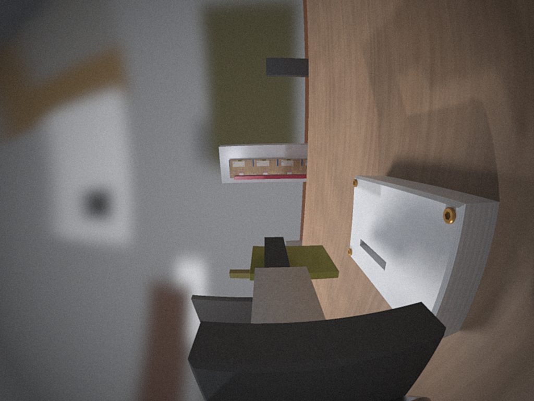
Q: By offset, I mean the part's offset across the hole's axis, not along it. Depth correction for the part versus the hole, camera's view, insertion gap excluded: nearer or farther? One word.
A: nearer
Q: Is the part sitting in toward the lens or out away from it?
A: out
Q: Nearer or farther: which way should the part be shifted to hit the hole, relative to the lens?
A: Nearer
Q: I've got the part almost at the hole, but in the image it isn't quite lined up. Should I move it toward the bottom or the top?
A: top
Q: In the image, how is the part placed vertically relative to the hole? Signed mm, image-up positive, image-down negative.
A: -2.1 mm
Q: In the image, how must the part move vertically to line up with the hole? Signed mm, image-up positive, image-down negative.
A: +2.1 mm
